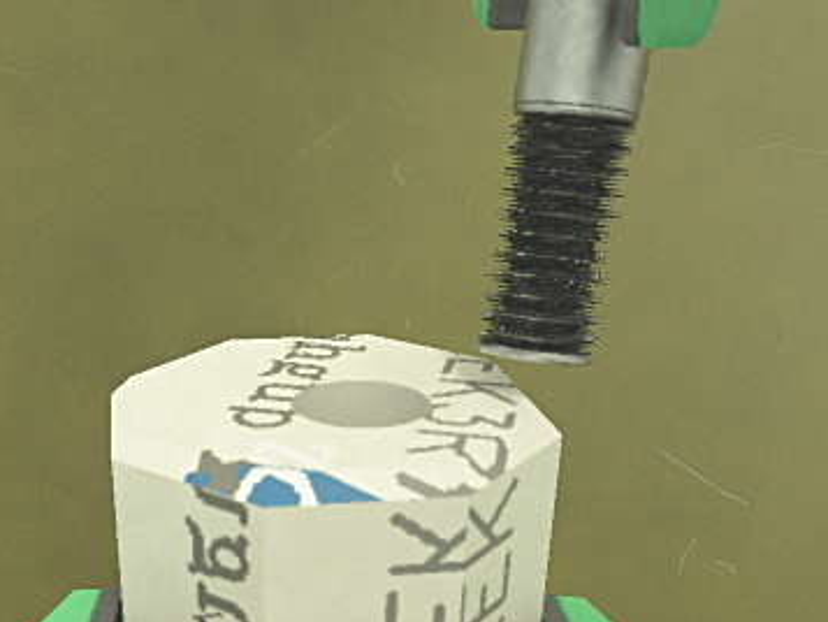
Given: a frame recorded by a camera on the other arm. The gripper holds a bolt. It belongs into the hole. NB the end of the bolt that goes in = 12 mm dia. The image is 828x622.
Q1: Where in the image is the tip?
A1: (533, 356)

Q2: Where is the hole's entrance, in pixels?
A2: (361, 403)

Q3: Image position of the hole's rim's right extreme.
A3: (432, 406)

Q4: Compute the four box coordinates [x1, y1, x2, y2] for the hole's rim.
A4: [291, 380, 432, 428]

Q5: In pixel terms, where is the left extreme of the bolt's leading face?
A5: (475, 349)

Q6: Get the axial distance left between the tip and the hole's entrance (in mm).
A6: 3

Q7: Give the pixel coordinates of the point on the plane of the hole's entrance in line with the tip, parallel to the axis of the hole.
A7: (530, 387)

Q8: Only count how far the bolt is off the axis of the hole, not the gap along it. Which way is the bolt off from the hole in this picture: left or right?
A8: right

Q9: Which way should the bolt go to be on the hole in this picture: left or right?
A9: left

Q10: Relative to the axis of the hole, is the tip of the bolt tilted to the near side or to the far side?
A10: near side

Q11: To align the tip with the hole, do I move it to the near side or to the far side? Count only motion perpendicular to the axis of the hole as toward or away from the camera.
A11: near side

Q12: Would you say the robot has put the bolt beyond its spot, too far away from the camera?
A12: Yes

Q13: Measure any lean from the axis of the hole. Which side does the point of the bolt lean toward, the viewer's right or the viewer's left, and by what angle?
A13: The viewer's left, 5°

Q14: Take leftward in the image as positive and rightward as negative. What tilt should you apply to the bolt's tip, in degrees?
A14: -5°
